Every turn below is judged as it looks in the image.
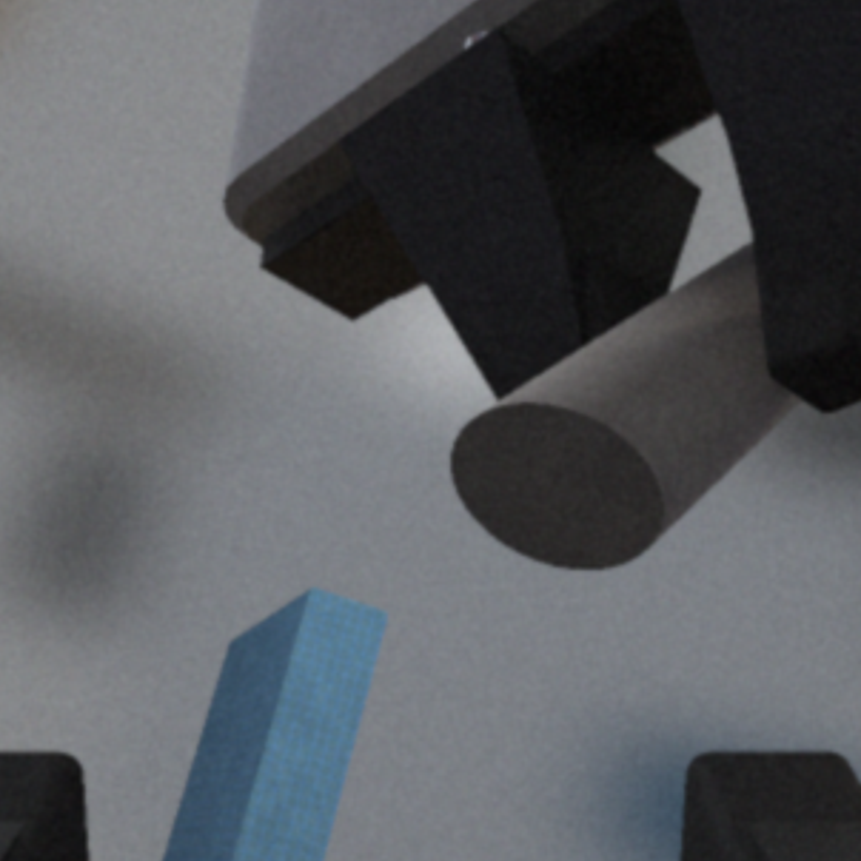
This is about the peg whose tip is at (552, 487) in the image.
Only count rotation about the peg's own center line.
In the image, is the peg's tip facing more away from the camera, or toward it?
toward
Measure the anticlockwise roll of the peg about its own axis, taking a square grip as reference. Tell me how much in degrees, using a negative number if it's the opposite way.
-30.9
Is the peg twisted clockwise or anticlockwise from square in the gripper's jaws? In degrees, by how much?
30.9 degrees clockwise
